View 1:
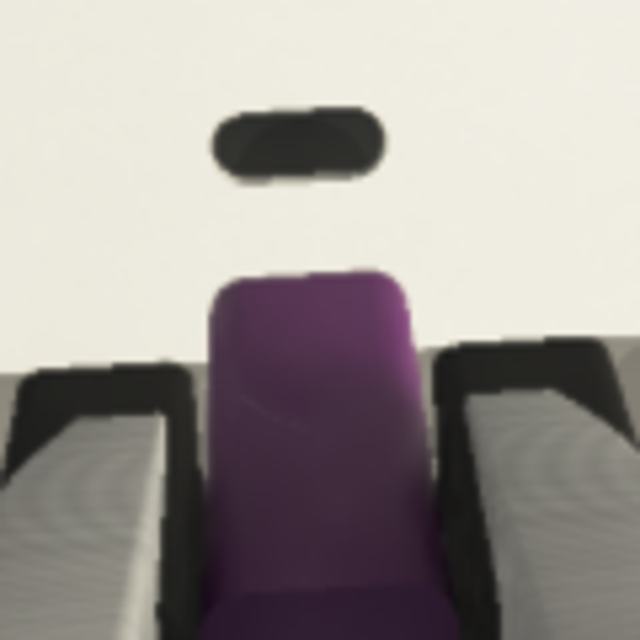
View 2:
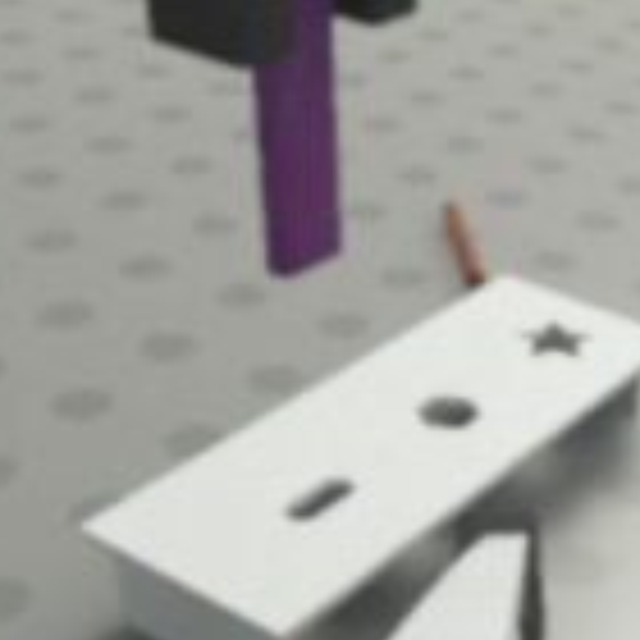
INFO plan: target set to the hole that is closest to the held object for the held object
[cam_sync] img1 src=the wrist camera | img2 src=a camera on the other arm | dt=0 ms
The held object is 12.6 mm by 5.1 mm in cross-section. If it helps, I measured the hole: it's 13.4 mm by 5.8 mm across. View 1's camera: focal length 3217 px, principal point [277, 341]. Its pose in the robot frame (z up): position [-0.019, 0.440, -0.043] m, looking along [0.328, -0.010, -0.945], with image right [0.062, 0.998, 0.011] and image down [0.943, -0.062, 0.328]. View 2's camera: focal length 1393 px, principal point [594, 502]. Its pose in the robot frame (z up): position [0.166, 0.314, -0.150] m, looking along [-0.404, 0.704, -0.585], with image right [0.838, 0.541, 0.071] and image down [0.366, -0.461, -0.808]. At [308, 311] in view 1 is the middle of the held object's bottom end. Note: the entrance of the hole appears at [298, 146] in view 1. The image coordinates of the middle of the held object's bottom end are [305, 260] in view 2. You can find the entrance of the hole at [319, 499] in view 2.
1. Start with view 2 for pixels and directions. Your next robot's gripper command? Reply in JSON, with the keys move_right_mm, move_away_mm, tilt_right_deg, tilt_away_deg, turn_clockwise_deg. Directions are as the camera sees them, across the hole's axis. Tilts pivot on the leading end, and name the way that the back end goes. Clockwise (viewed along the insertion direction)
{"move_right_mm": 0.2, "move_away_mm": -0.2, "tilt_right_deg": 0, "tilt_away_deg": 0, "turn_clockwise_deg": 0}
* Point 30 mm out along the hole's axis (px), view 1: [305, 269]
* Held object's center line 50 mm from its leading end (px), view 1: [329, 633]
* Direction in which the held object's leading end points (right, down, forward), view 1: [-0.01, -0.32, 0.95]
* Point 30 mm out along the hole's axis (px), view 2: [310, 324]
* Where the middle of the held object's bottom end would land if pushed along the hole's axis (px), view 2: [318, 498]
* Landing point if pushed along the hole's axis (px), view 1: [298, 142]
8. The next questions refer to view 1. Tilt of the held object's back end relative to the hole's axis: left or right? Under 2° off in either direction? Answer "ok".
ok
